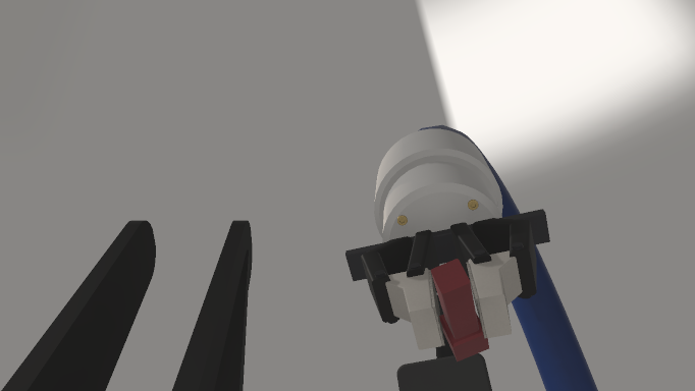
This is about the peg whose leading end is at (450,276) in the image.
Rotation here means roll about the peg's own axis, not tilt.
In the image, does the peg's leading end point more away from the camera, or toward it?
Toward

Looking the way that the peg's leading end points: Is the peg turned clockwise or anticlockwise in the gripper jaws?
Clockwise
